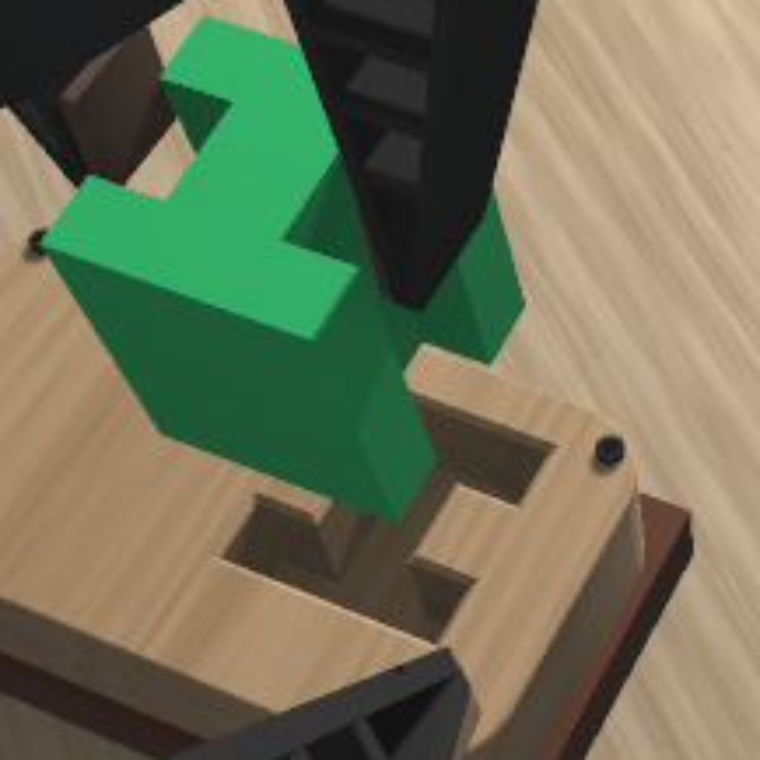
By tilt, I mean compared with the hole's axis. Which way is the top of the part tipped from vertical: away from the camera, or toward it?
toward
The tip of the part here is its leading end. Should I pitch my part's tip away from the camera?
No.
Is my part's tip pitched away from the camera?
Yes.
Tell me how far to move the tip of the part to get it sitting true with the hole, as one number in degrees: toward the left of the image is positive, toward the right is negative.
4°
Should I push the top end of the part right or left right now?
Right
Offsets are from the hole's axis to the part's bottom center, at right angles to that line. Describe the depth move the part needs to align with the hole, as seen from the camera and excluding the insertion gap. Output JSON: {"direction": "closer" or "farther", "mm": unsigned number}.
{"direction": "farther", "mm": 2.2}
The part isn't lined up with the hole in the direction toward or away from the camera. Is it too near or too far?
Too near
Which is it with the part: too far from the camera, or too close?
Too close to the camera, 2.2 mm.
